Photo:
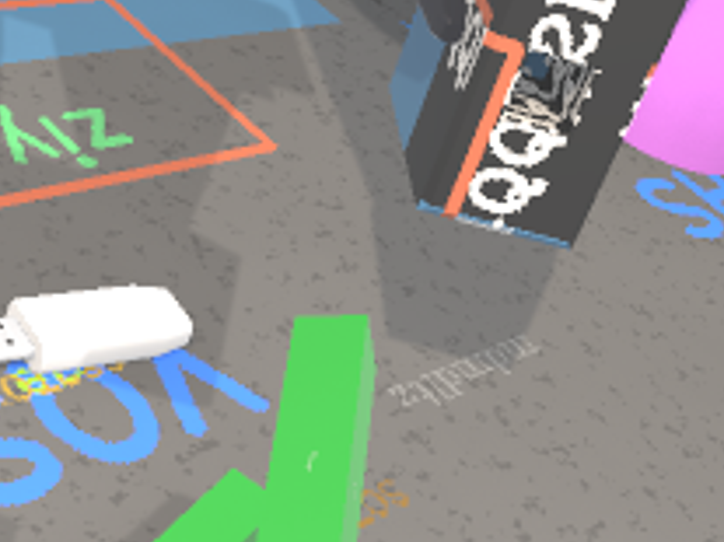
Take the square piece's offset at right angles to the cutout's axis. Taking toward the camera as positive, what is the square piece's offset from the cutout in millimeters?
-8.7 mm
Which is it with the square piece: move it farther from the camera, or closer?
Move it closer to the camera, 8.7 mm.
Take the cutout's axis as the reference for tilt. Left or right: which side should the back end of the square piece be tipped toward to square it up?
Right
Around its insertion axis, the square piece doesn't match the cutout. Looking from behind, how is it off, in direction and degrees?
Counter-clockwise by 25.3°
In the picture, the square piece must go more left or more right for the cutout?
More right
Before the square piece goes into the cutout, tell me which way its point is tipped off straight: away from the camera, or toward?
Toward
